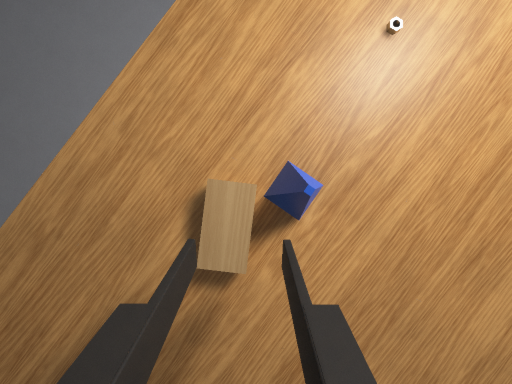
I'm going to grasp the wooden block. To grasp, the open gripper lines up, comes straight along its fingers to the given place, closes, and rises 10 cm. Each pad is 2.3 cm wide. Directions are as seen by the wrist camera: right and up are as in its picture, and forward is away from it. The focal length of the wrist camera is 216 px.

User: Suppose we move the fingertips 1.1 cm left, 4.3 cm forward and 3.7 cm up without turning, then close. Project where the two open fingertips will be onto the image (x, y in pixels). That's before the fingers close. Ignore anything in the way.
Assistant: (197, 199) and (264, 200)

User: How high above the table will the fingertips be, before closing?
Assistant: 3.3 cm

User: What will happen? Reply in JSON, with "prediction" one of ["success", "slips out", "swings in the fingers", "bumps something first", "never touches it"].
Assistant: {"prediction": "never touches it"}

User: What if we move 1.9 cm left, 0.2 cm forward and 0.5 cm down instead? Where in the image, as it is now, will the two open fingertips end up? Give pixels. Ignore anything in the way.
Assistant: (171, 258) and (256, 258)

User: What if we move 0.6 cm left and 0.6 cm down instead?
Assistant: (188, 260) and (274, 261)
